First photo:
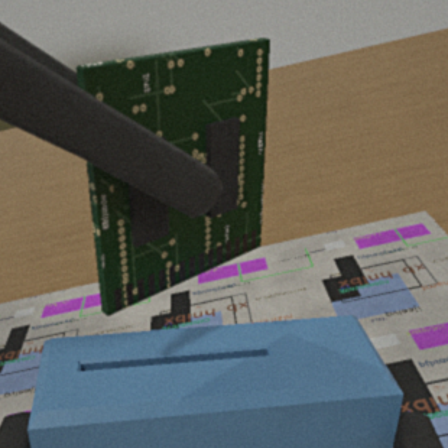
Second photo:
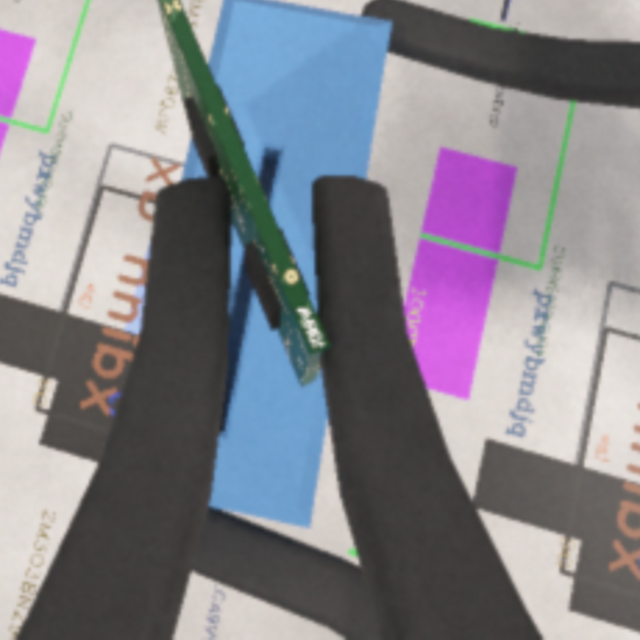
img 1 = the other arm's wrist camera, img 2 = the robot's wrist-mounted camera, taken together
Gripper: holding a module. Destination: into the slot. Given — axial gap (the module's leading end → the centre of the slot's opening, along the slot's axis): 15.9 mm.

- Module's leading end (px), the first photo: (188, 277)
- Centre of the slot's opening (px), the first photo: (176, 357)
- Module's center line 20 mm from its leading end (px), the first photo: (186, 157)
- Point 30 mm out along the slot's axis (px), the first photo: (170, 196)
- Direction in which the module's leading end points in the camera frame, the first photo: [-0.01, 0.88, 0.48]
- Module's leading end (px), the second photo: (245, 235)
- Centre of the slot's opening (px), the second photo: (245, 281)
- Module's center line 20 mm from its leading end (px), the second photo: (240, 193)
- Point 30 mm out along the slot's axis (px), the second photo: (237, 233)
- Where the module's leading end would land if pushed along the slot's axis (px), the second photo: (248, 260)
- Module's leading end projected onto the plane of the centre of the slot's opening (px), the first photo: (190, 356)

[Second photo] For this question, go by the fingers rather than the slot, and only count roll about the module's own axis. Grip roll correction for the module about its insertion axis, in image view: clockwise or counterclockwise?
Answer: clockwise

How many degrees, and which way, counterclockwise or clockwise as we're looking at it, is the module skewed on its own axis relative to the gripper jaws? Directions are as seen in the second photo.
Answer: 23 degrees counterclockwise

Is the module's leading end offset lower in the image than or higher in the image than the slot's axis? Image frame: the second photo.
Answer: Higher

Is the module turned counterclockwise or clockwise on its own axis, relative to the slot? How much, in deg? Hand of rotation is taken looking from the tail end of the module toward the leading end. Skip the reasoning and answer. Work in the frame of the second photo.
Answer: 35 deg counterclockwise

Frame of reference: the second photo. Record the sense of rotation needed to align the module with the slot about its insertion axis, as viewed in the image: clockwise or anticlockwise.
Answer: clockwise
